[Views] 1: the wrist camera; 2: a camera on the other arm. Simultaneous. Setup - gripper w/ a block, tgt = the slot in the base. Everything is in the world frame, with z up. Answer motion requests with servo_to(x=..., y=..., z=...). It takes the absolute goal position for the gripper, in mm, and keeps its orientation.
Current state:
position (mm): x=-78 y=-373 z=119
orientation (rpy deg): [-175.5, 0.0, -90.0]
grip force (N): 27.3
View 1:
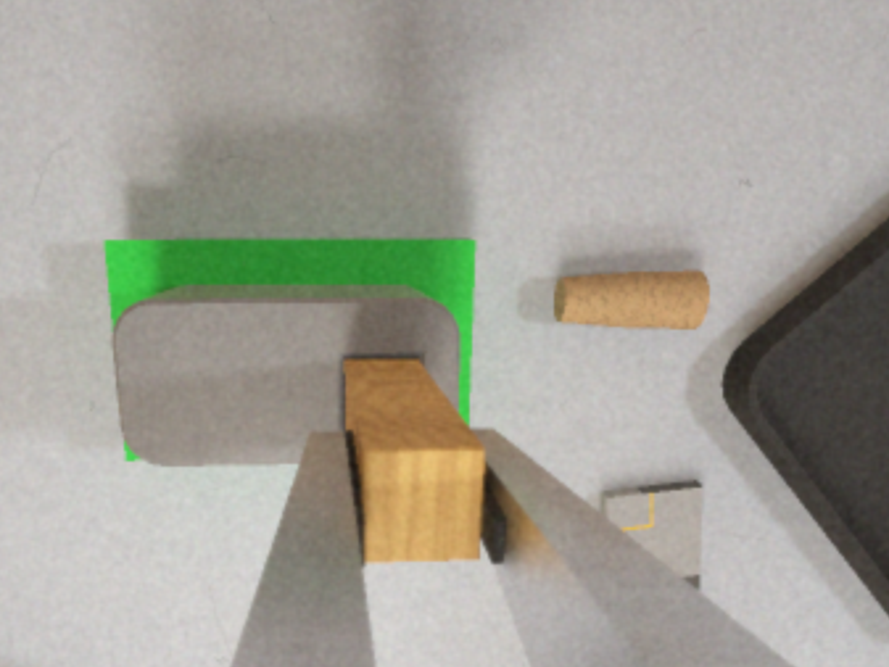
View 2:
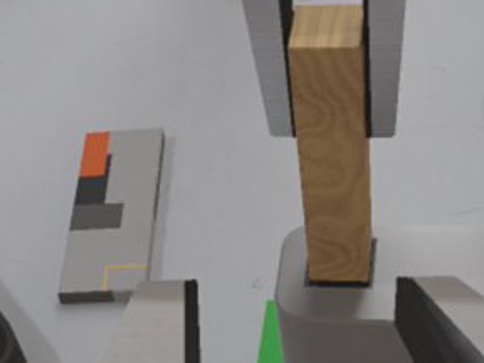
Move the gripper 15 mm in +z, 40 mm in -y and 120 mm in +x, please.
servo_to(x=42, y=-413, z=134)
